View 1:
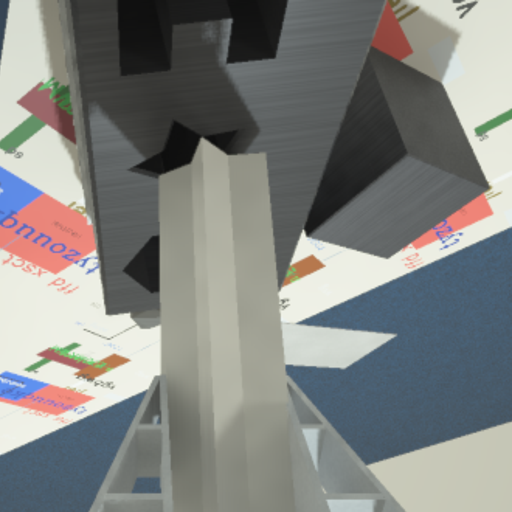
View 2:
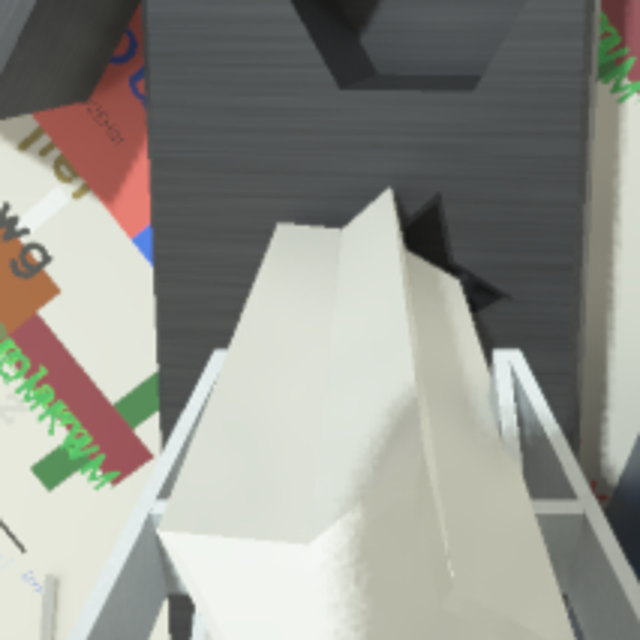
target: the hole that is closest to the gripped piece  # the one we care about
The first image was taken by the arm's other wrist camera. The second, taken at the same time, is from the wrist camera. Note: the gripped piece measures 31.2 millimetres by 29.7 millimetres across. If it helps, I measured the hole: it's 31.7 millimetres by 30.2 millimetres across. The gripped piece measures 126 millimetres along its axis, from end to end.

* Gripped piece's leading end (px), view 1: (214, 172)
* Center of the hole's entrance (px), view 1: (190, 162)
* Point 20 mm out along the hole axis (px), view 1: (203, 218)
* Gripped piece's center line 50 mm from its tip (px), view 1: (222, 323)
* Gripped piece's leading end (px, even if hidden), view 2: (359, 279)
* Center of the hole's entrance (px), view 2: (404, 295)
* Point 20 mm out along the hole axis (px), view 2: (387, 325)
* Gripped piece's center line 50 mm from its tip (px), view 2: (357, 362)
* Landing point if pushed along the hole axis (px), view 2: (362, 276)
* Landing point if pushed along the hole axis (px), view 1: (213, 166)
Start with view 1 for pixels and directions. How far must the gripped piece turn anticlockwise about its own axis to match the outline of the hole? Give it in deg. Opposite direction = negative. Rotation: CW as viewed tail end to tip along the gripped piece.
0
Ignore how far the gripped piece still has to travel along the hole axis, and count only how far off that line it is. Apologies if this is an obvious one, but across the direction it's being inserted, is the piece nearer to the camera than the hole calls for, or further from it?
further
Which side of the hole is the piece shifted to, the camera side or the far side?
The far side, 4.7 mm.
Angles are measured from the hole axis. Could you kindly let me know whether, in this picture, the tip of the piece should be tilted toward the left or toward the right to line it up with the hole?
The tip should be tilted toward the left.
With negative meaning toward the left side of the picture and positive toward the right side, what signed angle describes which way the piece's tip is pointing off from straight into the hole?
+9°
